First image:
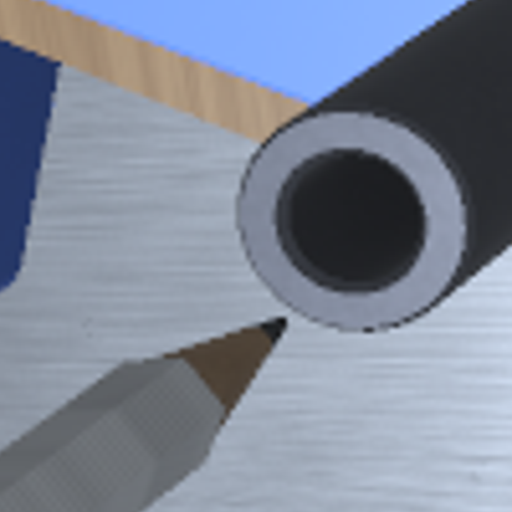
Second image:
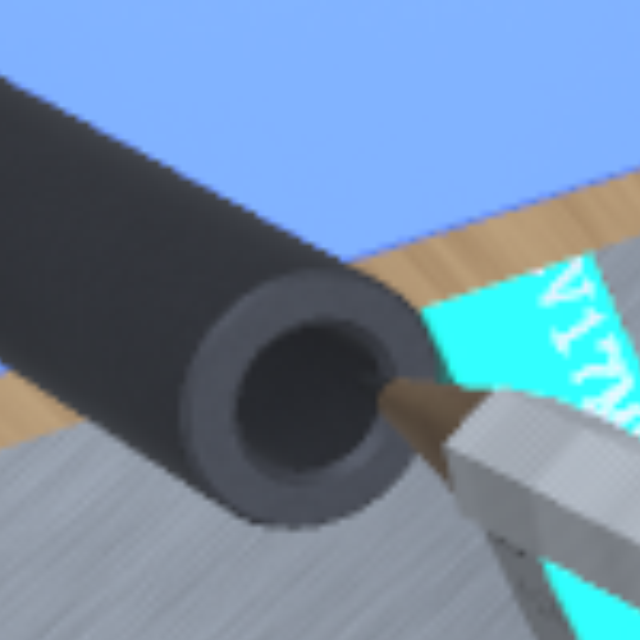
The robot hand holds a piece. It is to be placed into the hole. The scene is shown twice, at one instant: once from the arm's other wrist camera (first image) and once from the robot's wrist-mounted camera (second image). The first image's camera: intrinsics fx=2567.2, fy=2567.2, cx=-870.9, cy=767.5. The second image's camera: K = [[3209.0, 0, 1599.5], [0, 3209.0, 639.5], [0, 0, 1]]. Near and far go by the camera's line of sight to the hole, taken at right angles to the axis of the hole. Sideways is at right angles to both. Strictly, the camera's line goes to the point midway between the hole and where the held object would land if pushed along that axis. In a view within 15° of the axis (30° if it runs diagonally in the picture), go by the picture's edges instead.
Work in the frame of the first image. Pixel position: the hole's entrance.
[349, 222]
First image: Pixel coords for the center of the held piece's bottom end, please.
[282, 322]
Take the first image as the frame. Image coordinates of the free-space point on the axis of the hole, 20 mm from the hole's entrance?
[187, 340]
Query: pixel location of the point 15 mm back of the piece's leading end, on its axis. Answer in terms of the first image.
[152, 420]
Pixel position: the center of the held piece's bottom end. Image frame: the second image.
[363, 382]
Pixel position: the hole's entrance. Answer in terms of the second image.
[317, 402]
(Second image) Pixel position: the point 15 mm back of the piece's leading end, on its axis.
[526, 464]
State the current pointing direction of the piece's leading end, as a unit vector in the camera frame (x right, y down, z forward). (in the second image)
[-0.76, -0.32, 0.57]
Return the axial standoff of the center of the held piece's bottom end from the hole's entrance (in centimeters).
0.73
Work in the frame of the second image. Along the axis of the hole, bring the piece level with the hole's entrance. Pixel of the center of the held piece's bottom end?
[291, 340]
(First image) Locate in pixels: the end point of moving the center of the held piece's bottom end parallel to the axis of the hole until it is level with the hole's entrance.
[337, 280]
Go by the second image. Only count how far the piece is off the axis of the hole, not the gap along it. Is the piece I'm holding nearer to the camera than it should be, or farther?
It's nearer than it should be.
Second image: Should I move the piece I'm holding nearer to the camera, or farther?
I should move it farther.
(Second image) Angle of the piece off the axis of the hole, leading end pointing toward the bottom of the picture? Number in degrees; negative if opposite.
+1.9
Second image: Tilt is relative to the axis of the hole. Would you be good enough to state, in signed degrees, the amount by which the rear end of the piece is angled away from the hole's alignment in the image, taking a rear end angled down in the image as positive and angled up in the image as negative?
-1.9°
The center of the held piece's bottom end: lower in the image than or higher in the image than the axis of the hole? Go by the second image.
higher
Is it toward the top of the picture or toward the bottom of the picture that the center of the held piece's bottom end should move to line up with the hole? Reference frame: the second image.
down
